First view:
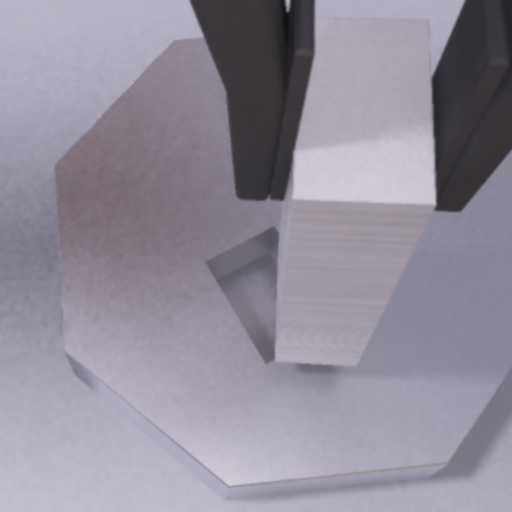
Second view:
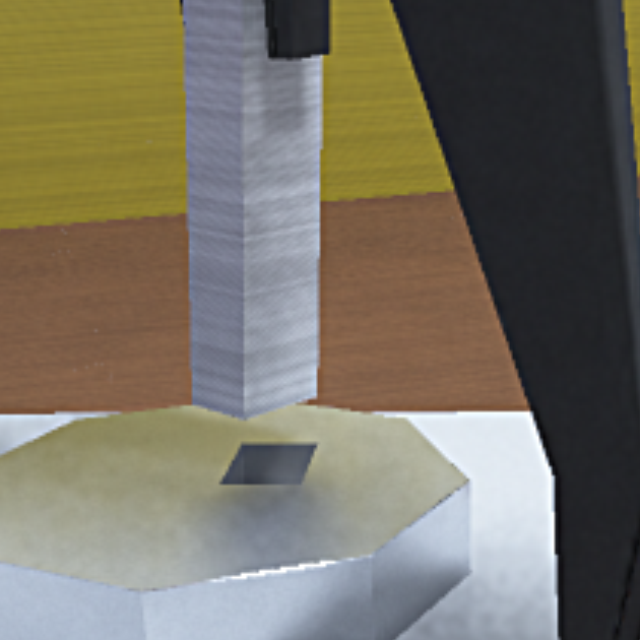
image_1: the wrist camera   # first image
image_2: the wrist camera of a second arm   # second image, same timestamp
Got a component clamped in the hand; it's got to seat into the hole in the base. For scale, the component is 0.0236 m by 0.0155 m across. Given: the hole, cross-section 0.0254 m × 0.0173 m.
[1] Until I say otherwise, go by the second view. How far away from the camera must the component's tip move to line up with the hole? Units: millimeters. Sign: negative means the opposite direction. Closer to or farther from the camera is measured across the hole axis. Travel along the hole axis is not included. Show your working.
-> The second view: bottom at (255, 400), hole at (270, 463)
The first view: bottom at (316, 304), hole at (270, 292)
Let g be the gap along the axis, d the offset away from the second view's camera, and s the offset to the right in the second view
s ≈ -2.2 mm
In the second view it looks 13.8 mm out along the axis: 0.94 g + 0.34 d = 13.8
In the first view it looks 9.3 mm across the axis (right is positive): 0.81 d - 0.59 s = 9.3
Solving: g = 11.1 mm, d = 9.9 mm
Answer: -9.9
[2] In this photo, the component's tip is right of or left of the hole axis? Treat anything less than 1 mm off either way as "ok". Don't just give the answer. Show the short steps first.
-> Bottom at (255, 400), hole at (270, 463)
Gap along the axis ≈ 11.1 mm
Pushed straight in, it lands at (259, 448)
Its miss has a component of 10.1 px left
Scale that way ≈ 4.57 px/mm
Offset = 10.1 / 4.57 = 2.2 mm
Answer: Left
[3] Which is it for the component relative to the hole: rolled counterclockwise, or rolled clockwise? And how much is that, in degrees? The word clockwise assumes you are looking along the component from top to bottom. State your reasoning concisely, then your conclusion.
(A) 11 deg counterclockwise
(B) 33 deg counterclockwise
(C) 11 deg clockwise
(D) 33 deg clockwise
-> Across its bottom, its midline runs from (229, 393) to (281, 408)
Matched to the hole, that would run from (220, 398) to (290, 402)
So it's rolled about 33° clockwise
Answer: D
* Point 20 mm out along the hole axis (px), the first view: (277, 259)
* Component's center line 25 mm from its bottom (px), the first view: (325, 266)
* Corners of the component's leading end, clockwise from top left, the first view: (278, 246), (355, 249), (356, 366), (275, 361)
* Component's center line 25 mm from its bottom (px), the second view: (255, 287)
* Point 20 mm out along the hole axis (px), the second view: (263, 373)
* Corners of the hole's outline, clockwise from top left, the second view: (241, 443), (318, 443), (301, 484), (219, 484)
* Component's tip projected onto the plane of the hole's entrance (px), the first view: (310, 321)
